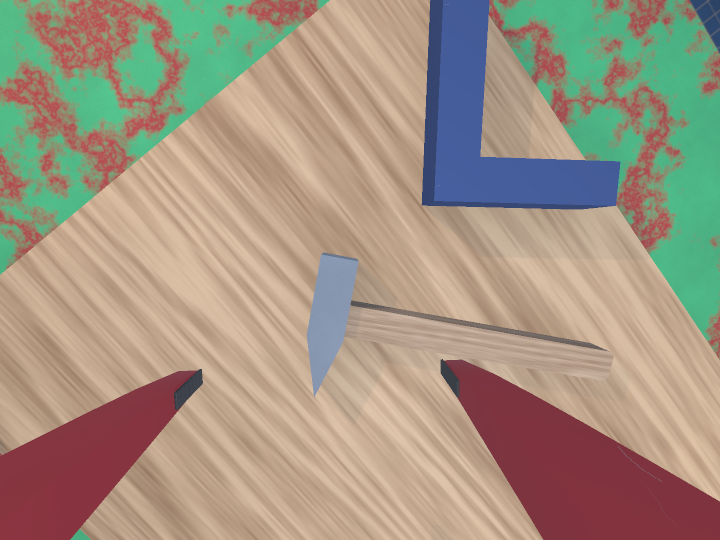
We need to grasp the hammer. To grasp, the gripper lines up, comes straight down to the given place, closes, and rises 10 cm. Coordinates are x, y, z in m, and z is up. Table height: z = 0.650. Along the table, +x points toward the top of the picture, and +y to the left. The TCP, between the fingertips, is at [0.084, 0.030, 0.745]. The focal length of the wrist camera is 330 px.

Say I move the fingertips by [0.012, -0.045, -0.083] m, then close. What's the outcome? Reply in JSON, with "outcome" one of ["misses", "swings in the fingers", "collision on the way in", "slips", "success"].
{"outcome": "collision on the way in"}
